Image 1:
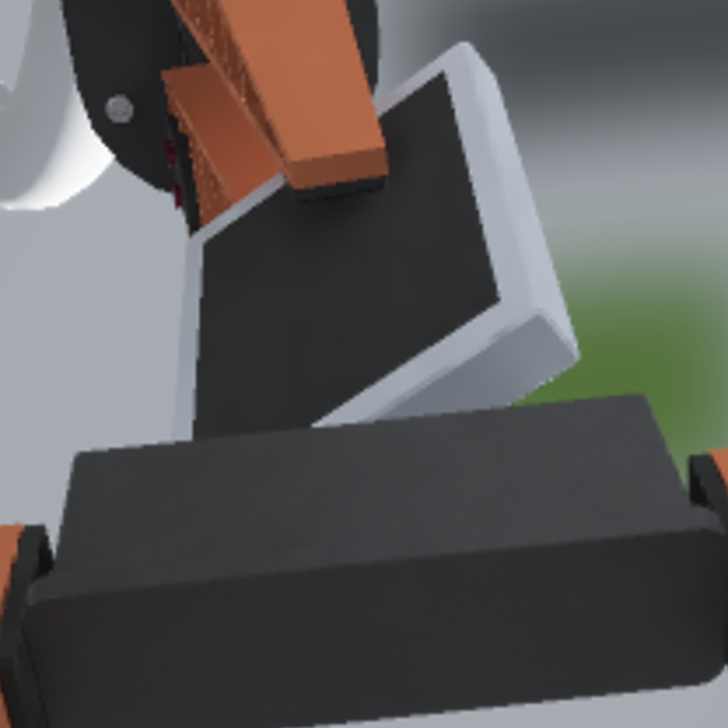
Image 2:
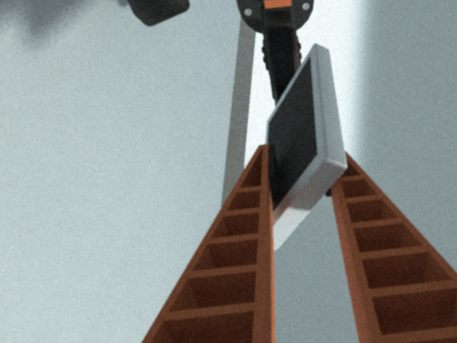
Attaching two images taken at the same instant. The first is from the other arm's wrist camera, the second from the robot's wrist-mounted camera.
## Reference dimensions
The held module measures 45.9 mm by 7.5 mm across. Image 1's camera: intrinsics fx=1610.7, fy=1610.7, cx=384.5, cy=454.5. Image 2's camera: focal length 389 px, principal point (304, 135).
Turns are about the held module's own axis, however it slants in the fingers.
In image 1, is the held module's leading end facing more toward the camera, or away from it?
Toward

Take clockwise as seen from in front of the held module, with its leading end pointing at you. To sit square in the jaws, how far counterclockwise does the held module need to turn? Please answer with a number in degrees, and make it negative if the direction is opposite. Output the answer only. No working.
-32

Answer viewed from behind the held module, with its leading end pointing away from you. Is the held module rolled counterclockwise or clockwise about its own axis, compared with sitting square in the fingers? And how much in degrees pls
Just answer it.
32° clockwise

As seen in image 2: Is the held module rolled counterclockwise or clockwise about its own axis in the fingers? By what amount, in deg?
32° clockwise

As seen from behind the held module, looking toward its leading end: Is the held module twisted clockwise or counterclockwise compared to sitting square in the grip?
Clockwise
